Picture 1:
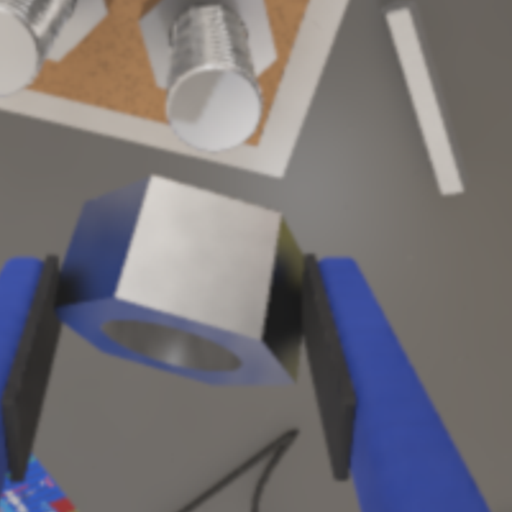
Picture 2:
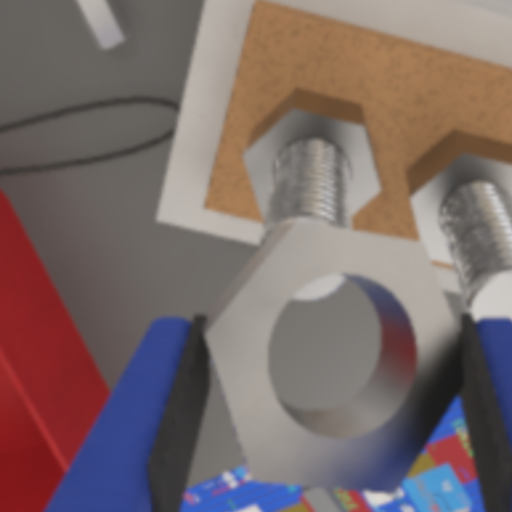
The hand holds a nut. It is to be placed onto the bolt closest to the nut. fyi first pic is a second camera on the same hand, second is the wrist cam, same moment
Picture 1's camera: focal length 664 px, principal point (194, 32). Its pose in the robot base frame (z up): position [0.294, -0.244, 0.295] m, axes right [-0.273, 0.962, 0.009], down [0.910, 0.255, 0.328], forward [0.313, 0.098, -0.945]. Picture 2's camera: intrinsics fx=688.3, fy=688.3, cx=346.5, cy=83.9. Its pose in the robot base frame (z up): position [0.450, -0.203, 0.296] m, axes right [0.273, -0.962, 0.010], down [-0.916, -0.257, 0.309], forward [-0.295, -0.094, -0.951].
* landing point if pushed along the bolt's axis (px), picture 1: (195, 138)
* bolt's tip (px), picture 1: (214, 110)
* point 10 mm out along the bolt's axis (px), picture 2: (302, 285)
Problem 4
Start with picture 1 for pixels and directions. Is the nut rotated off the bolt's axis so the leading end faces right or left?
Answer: right
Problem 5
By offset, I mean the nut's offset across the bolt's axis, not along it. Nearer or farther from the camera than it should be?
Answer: farther
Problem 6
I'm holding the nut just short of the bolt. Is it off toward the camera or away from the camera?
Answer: It's off away from the camera.
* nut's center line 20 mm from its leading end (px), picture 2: (343, 353)
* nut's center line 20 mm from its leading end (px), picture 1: (171, 344)
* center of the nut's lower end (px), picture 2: (318, 339)
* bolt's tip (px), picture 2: (304, 261)
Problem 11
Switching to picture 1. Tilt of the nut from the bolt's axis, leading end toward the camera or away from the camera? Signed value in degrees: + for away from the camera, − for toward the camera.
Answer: -31
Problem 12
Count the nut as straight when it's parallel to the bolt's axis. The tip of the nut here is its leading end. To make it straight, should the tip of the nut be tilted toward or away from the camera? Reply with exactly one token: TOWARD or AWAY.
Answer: AWAY
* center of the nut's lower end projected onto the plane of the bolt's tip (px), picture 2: (322, 234)
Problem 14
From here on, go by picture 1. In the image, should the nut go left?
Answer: No
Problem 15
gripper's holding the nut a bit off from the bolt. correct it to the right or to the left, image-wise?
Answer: to the right
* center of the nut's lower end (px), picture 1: (197, 233)
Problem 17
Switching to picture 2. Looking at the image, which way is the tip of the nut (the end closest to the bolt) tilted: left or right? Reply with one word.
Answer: left
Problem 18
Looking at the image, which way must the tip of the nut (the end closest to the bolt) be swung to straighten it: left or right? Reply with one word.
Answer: right
